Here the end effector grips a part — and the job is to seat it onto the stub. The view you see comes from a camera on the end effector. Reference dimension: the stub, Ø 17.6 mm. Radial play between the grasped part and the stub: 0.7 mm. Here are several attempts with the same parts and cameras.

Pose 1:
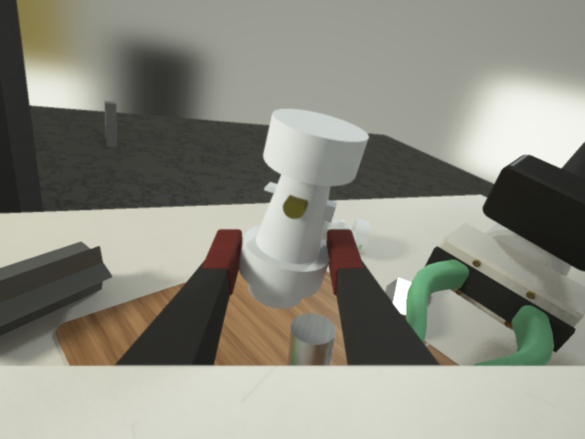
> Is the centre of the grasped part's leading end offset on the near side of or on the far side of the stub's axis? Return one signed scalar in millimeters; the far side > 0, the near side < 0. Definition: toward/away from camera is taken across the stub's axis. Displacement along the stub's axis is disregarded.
6.0

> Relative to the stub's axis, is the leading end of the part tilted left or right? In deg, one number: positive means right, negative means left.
-10
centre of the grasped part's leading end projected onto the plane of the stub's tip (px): (273, 314)

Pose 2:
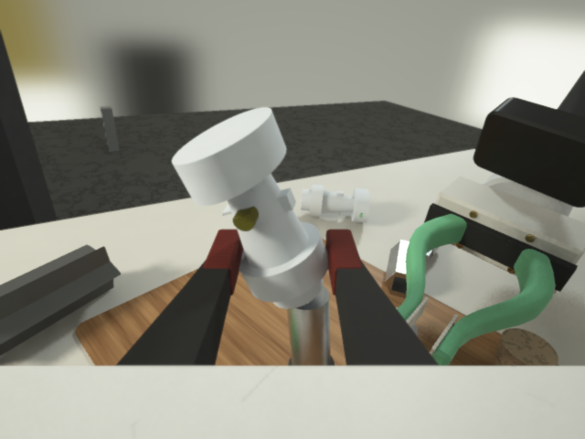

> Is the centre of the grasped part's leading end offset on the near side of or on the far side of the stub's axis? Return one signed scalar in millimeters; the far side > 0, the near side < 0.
-0.9

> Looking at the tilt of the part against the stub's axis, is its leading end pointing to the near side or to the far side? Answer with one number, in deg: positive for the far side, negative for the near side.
1

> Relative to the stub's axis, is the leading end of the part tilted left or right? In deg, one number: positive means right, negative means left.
17
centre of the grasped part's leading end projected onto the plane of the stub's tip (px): (297, 297)

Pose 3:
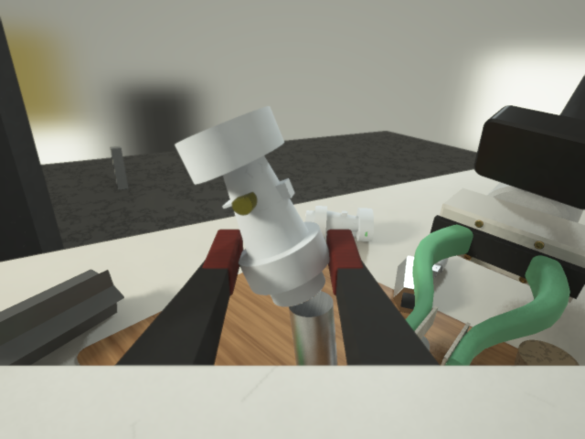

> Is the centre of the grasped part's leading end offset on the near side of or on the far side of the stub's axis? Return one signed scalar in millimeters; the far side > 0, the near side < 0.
0.0

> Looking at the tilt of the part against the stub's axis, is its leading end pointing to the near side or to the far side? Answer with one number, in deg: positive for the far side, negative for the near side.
-6

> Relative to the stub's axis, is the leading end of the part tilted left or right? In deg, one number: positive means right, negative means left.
16
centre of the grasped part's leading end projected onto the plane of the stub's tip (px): (300, 303)

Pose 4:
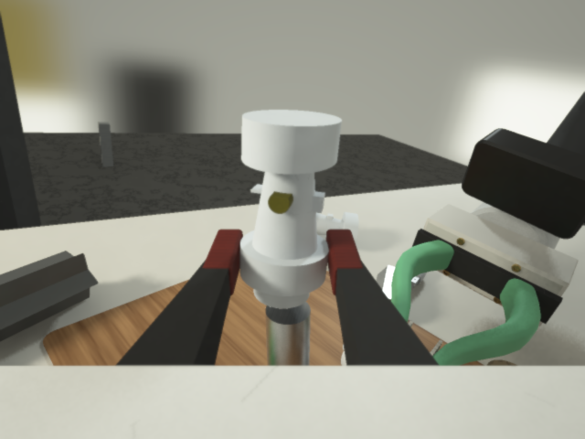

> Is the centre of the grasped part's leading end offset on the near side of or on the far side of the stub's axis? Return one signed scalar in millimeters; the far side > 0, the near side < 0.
3.5

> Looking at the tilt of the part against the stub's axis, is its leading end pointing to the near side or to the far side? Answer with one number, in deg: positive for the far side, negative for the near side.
-1

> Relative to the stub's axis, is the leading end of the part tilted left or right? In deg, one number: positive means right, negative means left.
-4
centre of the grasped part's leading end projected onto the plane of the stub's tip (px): (281, 304)

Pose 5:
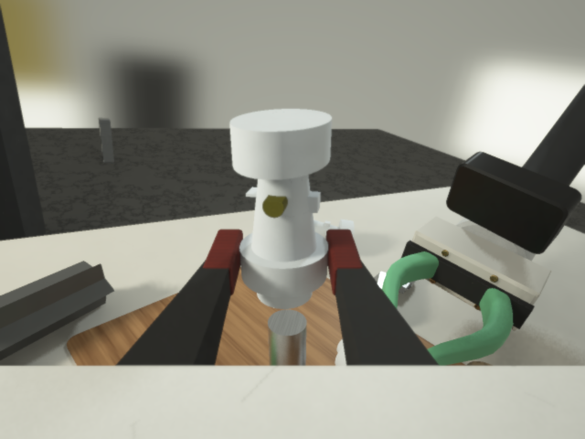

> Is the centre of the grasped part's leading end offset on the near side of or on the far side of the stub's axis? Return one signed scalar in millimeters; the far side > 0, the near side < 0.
-11.5

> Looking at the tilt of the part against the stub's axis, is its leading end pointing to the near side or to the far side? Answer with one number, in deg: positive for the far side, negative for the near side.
0

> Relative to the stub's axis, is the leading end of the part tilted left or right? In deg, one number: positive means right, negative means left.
0
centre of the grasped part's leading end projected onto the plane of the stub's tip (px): (285, 340)

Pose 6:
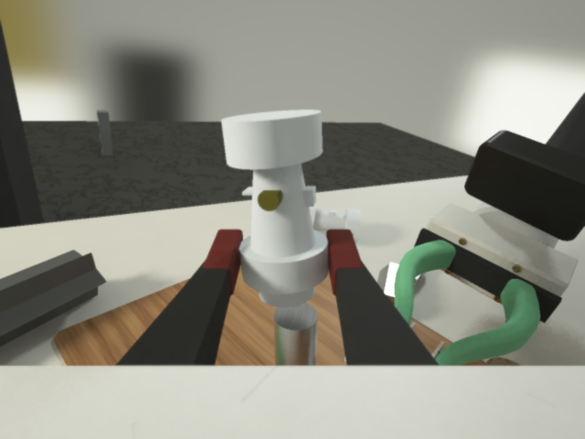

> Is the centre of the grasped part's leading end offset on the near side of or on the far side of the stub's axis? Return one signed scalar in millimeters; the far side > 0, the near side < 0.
0.4

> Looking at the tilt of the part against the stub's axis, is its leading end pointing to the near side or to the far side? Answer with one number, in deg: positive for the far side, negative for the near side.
-6

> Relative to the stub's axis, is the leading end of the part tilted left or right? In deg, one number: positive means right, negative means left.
4
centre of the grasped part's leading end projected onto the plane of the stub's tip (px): (287, 314)
